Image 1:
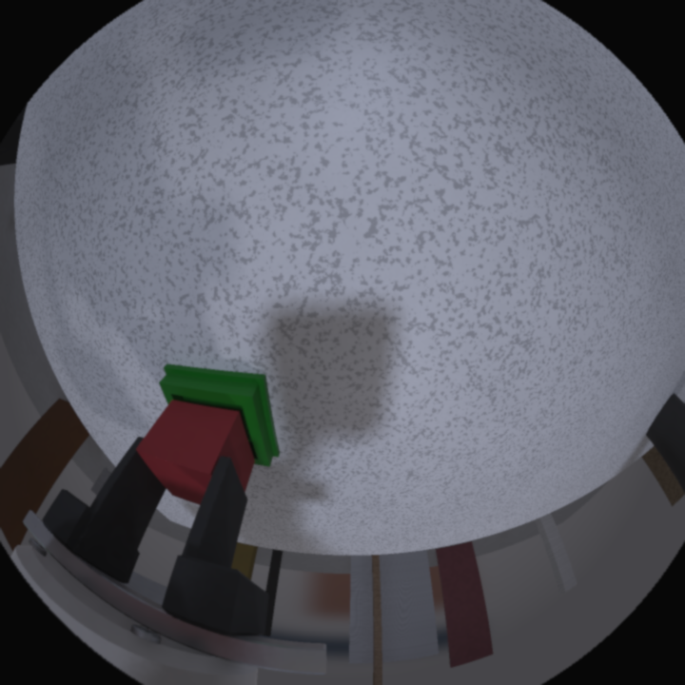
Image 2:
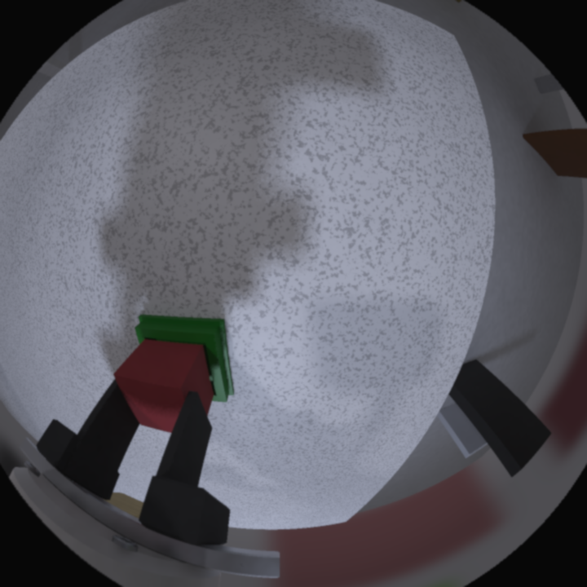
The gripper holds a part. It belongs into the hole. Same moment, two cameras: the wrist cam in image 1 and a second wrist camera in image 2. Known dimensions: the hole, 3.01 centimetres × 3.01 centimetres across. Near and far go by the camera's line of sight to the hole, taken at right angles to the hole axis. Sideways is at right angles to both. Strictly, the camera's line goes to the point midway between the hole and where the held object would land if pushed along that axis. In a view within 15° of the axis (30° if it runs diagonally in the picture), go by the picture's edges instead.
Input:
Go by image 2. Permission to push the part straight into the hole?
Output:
Yes. It's lined up and straight, so slide it straight in.
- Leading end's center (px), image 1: [213, 433]
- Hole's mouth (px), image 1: [214, 429]
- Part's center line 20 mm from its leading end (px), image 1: [192, 475]
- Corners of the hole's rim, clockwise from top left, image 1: [170, 393], [242, 405], [258, 459], [195, 446]
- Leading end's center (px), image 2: [178, 369]
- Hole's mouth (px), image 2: [180, 368]
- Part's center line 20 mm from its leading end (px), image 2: [161, 401]
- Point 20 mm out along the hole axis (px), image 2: [163, 400]
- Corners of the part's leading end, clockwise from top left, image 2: [144, 339], [202, 345], [213, 395], [161, 387]
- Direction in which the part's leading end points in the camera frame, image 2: [-0.07, -0.33, 0.94]
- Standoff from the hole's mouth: 1.3 mm
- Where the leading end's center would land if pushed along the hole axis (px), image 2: [179, 367]
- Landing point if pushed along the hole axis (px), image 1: [215, 430]
